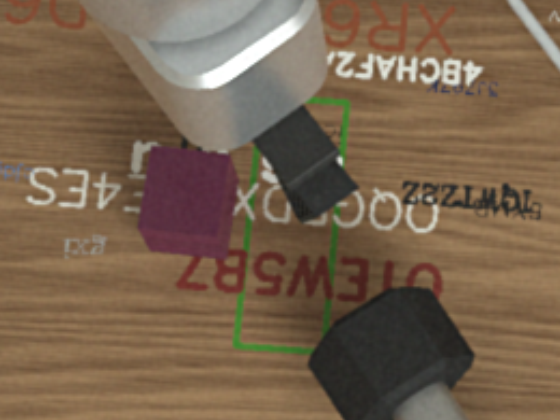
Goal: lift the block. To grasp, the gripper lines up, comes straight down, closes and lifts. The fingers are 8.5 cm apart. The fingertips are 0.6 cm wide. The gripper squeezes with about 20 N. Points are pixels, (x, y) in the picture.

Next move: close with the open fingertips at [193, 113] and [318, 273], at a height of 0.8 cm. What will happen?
A finger catches its edge, and pushes it aside.
